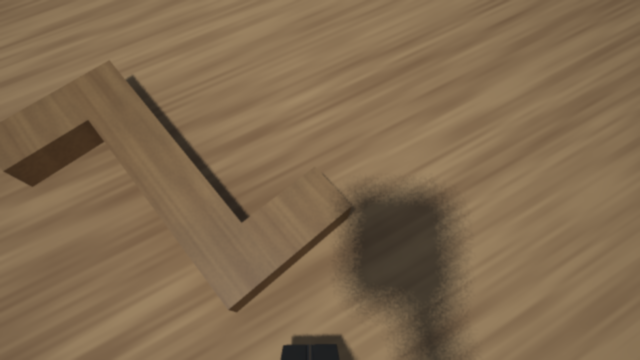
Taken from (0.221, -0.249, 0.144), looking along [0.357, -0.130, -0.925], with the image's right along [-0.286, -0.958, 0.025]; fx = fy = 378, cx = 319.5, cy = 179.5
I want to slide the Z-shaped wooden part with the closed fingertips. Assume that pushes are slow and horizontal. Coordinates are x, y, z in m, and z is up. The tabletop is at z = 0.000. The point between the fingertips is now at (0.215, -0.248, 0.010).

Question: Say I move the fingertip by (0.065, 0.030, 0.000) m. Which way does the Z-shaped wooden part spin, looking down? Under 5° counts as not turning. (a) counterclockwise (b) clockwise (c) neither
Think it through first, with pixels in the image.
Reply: The push goes from (309, 358) to (184, 198).
In the image, it goes mostly up.
The center of mass is at (168, 177).
The push's line passes through the center of mass.
Pushing up, through the center of mass, slides it with almost no turn.
Answer: c

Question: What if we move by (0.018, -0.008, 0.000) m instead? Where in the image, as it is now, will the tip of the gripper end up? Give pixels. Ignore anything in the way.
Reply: (316, 295)
